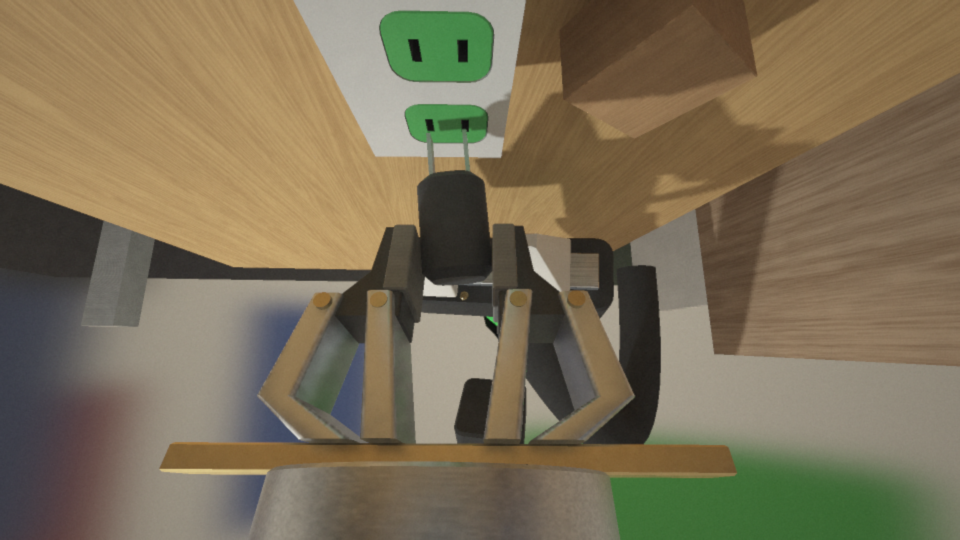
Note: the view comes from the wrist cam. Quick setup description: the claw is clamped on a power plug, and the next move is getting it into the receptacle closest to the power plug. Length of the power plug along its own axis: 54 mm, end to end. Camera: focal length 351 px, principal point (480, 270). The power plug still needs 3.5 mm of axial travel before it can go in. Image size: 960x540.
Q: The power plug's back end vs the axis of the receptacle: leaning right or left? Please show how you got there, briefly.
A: Tip at (447, 135)
50 mm back along its center line: (458, 270)
If it were straight, that would be at (444, 271)
The difference has a component of 13.4 px right
At about 3.01 px/mm, that's 13.4 / 3.01 = 4.5 mm
Its back end leans asin(4.5 / 50) = 5° that way, so its tip points left
Final answer: right
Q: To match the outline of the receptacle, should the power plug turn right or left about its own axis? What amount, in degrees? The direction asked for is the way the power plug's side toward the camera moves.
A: right, 3°
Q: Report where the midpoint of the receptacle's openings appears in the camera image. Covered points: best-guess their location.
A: (447, 125)
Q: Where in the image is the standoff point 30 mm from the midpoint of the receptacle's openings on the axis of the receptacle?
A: (446, 203)
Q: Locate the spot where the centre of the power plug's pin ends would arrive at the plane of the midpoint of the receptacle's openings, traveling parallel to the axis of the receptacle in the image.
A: (447, 126)
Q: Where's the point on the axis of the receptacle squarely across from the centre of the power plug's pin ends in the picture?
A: (447, 134)
